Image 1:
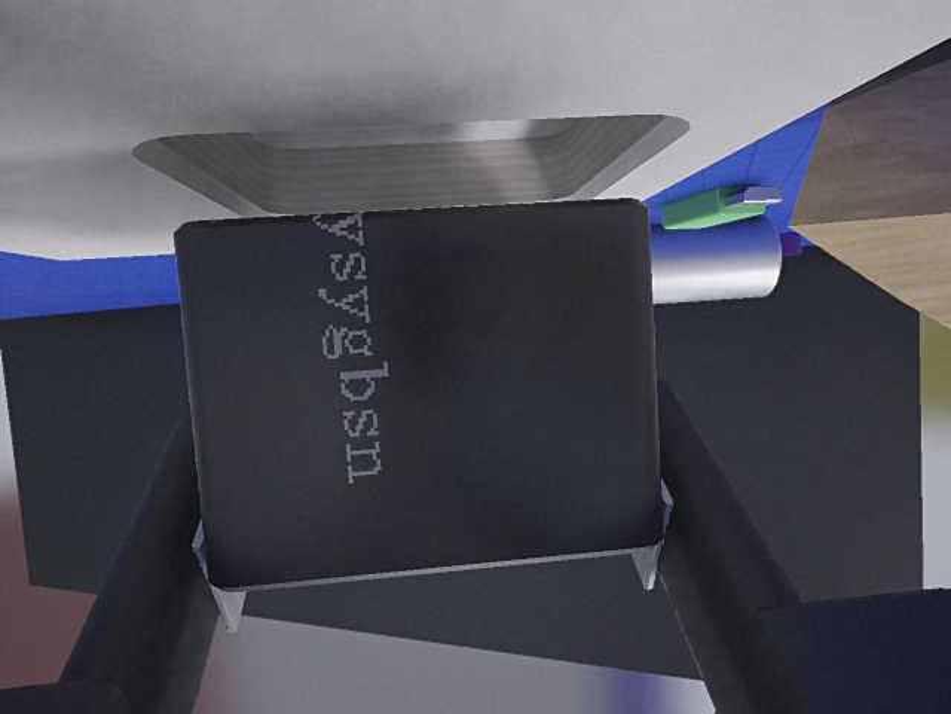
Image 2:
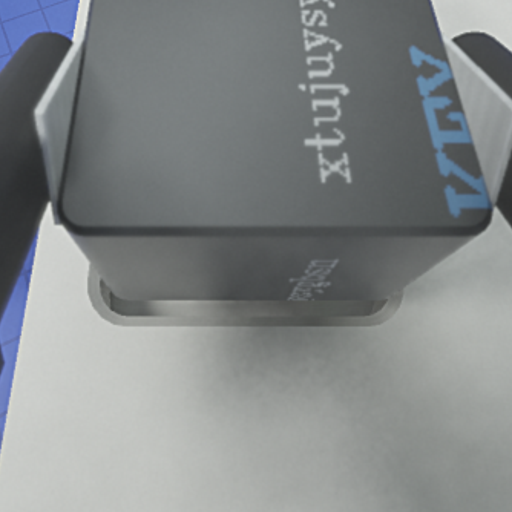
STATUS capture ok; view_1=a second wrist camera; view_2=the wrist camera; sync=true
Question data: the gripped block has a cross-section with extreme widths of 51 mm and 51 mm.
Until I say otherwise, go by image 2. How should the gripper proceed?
It's lined up and straight, so push it straight in.
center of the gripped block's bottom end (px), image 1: [419, 238]
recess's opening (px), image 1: [421, 188]
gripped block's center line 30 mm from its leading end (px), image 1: [434, 444]
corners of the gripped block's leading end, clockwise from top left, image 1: [172, 221], [647, 196], [552, 247], [284, 263]
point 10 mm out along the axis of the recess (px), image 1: [427, 257]
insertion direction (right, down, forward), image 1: [-0.07, -1.00, -0.07]
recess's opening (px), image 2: [241, 171]
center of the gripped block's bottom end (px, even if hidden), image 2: [248, 163]
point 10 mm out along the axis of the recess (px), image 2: [244, 151]
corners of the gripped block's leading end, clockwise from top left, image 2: [133, 61], [353, 61], [395, 295], [111, 295]
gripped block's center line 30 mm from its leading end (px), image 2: [259, 83]
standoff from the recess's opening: 7.3 mm
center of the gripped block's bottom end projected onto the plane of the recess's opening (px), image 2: [246, 178]
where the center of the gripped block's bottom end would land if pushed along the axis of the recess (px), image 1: [415, 186]
